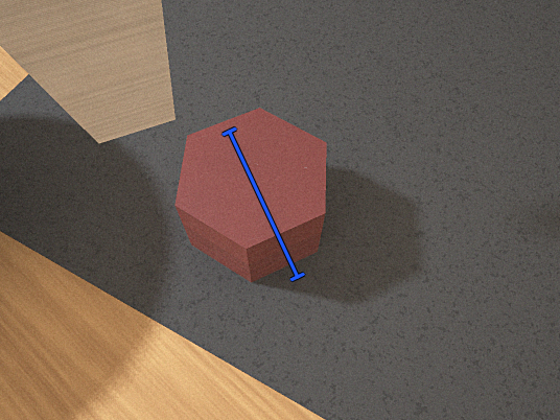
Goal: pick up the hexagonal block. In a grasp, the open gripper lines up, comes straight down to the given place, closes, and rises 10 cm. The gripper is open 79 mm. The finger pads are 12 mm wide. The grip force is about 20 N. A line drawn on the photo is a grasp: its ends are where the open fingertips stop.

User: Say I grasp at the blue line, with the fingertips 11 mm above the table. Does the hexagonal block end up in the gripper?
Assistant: Yes.
